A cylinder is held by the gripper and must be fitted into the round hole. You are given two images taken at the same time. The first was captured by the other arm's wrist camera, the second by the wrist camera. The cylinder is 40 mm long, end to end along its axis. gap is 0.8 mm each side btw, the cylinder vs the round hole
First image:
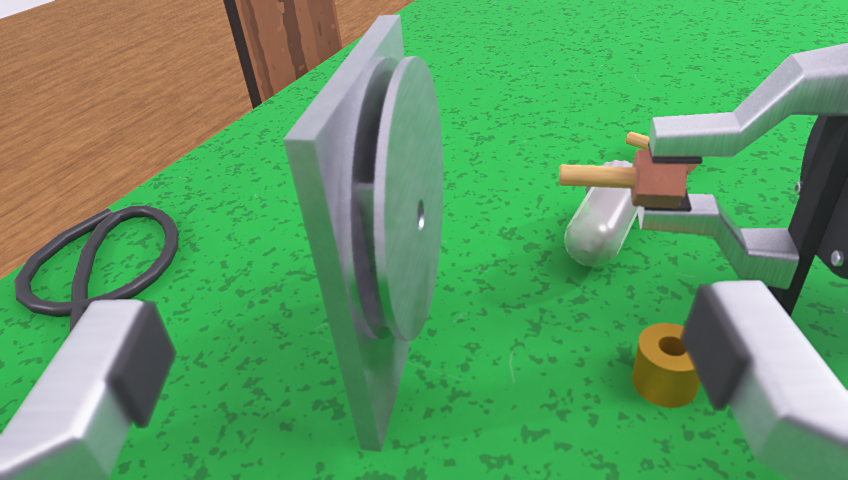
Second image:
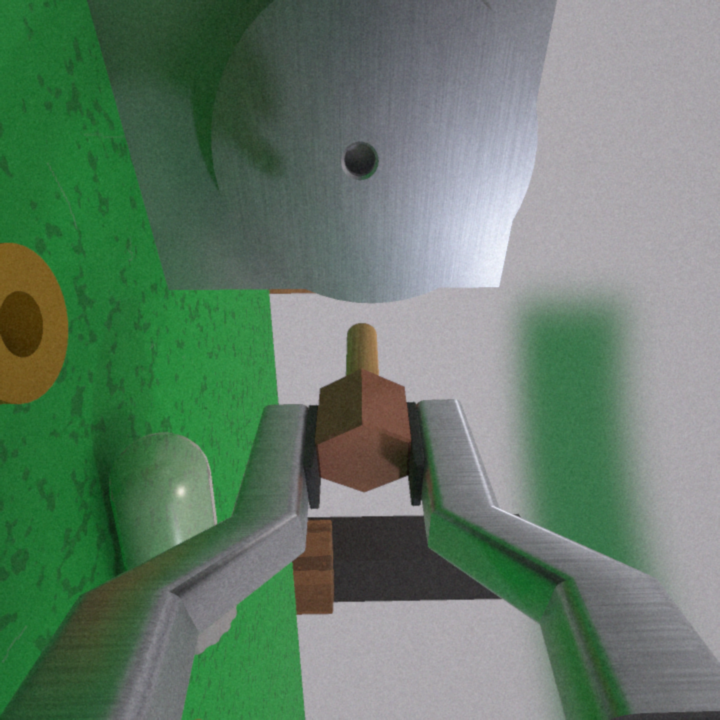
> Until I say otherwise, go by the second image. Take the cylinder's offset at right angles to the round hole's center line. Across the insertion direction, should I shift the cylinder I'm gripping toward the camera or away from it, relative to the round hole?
I should shift it toward the camera.
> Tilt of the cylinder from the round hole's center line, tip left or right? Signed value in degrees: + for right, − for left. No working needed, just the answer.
+1
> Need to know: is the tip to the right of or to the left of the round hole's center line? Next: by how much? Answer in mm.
1.5 mm left
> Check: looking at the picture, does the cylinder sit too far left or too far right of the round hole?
Too far left
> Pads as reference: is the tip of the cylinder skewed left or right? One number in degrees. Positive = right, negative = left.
+1
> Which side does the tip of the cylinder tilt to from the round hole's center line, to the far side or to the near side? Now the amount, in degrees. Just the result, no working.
1° to the far side
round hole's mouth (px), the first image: (420, 214)
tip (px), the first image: (559, 175)
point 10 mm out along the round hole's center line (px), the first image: (450, 215)
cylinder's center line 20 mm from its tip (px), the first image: (618, 177)
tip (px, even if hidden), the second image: (361, 333)
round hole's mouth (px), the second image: (359, 161)
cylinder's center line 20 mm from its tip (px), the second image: (362, 387)
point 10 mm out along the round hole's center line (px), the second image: (360, 173)
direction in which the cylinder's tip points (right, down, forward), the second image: [0.00, -0.61, 0.79]
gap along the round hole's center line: 44.7 mm
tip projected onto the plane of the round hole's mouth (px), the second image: (358, 251)
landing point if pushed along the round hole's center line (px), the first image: (434, 172)
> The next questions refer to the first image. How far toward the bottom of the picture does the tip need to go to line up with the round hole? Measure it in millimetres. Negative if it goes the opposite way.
+14.5
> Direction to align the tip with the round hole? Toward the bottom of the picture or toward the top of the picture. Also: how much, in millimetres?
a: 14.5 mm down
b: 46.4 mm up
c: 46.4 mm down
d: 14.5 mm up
a
